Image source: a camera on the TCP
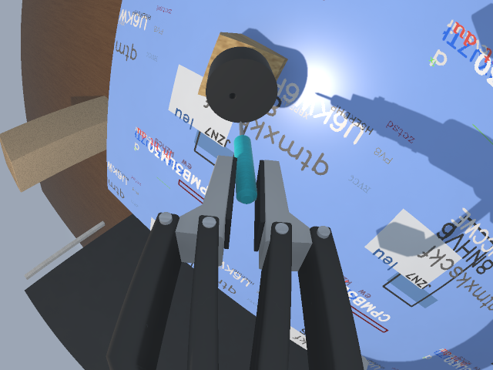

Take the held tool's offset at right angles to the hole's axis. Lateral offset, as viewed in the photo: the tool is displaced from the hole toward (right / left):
Right
